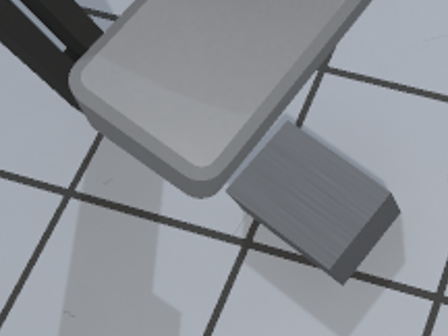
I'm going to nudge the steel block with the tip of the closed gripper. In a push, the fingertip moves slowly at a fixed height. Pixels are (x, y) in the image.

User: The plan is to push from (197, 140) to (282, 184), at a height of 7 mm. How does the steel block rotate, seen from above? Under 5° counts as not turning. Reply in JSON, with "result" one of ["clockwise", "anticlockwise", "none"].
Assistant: {"result": "none"}
